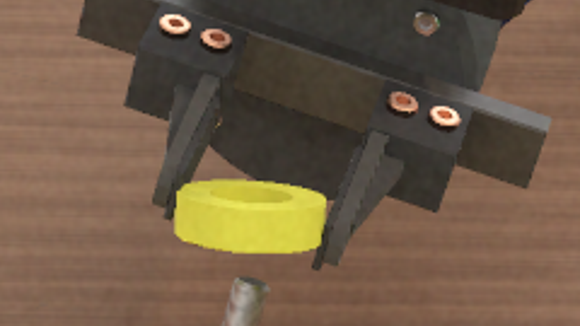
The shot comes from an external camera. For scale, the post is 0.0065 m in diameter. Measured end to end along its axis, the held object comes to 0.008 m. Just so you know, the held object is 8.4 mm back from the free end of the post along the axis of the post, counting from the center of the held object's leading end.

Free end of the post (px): (252, 281)
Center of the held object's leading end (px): (248, 237)
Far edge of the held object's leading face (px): (253, 223)
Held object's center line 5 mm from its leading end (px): (250, 209)
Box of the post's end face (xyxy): [238, 276, 266, 286]
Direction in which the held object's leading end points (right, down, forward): [-0.07, 0.96, 0.28]
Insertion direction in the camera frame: [-0.26, 0.92, 0.30]
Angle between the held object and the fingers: 68.4°
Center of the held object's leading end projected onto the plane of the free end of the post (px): (236, 282)
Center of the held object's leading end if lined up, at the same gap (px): (265, 236)
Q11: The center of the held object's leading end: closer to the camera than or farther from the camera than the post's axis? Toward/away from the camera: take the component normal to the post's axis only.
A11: Closer
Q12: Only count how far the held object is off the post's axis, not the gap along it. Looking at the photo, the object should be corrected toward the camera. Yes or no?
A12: No
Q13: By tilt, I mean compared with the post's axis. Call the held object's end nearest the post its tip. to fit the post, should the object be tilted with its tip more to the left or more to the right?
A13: left
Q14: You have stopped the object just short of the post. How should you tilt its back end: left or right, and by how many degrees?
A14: Right, 11.5°
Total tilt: 11.5°
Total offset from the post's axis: 4.9 mm
